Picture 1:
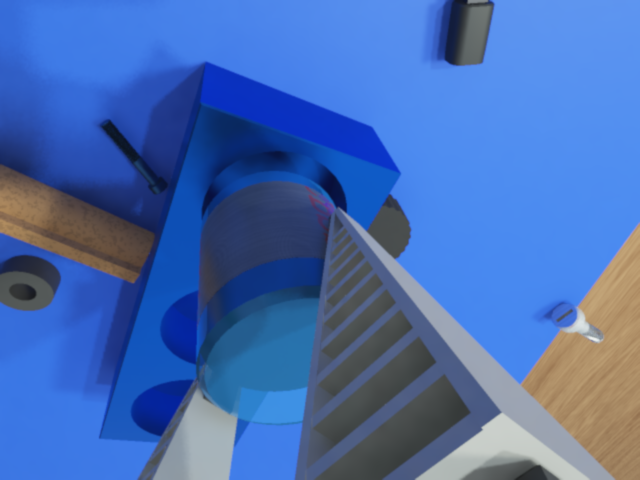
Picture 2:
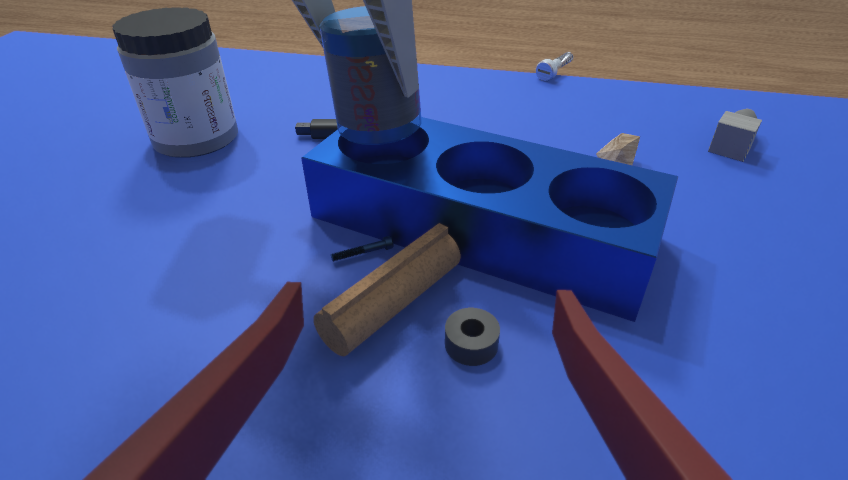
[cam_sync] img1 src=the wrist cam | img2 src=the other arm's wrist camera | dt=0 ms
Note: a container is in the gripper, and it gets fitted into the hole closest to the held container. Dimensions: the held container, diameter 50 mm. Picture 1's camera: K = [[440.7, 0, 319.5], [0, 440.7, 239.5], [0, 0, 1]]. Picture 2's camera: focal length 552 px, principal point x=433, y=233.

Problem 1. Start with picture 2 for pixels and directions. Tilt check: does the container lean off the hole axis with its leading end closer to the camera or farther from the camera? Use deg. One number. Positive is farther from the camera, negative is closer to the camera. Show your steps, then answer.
Leading end at x=380, y=127
50 mm back along its center line: x=369, y=43
If it were straight, that would be at x=374, y=44
The difference has a component of 1.6 px farther from the camera
At about 0.66 px/mm, that's 1.6 / 0.66 = 2.4 mm
Its tail end leans asin(2.4 / 50) = 3° that way, so its leading end points closer to the camera
Answer: -3
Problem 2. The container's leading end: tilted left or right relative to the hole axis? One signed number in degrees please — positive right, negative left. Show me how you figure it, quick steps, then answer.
Leading end at x=380, y=127
50 mm back along its center line: x=369, y=43
If it were straight, that would be at x=374, y=44
The difference has a component of 5.3 px left
At about 1.85 px/mm, that's 5.3 / 1.85 = 2.9 mm
Its tail end leans asin(2.9 / 50) = 3° that way, so its leading end points right
Answer: +3
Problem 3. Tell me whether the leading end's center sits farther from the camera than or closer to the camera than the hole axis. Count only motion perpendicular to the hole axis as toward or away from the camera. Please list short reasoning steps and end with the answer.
Picture 2: leading end at x=380, y=127, hole at x=383, y=140
Picture 1: leading end at x=271, y=231, hole at x=276, y=217
Let g be the gap along the axis, d the offset away from picture 2's camera, and s the offset to the right in picture 2
s ≈ -1.5 mm
In picture 2 it looks 7.8 mm out along the axis: 0.87 g + 0.49 d = 7.8
In picture 1 it looks -2.6 mm across the axis (right is positive): 1.0 d + 0.07 s = -2.6
Solving: g = 10.4 mm, d = -2.5 mm
Answer: Closer
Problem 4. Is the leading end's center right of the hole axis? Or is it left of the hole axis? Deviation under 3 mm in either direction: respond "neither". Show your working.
Leading end at x=380, y=127, hole at x=383, y=140
Gap along the axis ≈ 10.3 mm
Pushed straight in, it lands at x=381, y=142
Its miss has a component of 2.4 px left
Scale that way ≈ 1.64 px/mm
Offset = 2.4 / 1.64 = 1.5 mm
Answer: neither
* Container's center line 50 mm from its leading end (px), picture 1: x=291, y=329
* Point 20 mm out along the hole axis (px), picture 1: x=281, y=249
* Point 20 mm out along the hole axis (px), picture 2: x=381, y=110
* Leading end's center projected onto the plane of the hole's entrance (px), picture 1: x=269, y=215
